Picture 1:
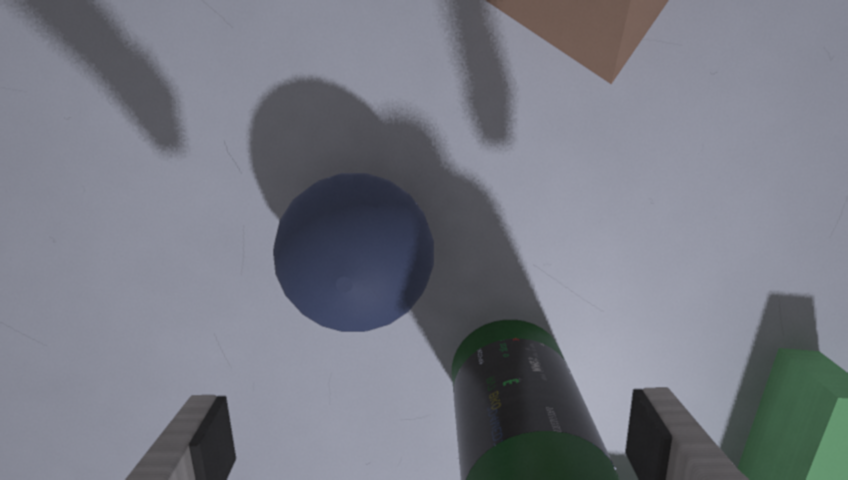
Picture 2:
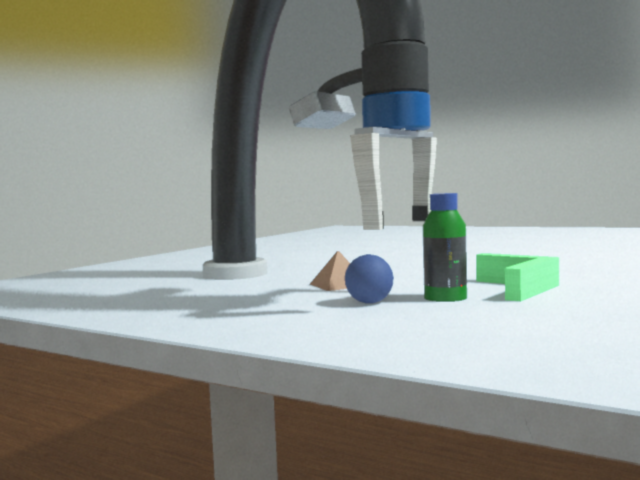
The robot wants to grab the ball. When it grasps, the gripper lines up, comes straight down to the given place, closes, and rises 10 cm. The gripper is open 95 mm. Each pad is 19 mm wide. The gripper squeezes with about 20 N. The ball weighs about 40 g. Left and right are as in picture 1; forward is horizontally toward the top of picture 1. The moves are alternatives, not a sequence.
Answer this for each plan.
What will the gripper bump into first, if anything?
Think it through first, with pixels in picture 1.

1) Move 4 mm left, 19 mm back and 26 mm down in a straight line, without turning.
Path of the gripper's tip: [429, 423] to [413, 421]
Height above the table: 79 mm to 53 mm
After 16 mm, a finger hits the bottle at [608, 475].
Answer: The bottle

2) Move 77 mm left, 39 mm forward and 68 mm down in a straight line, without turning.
Path of the gripper's tip: [429, 423] to [195, 194]
Height above the table: 79 mm to 11 mm
After 70 mm, a finger hits the ball at [423, 254].
Answer: The ball
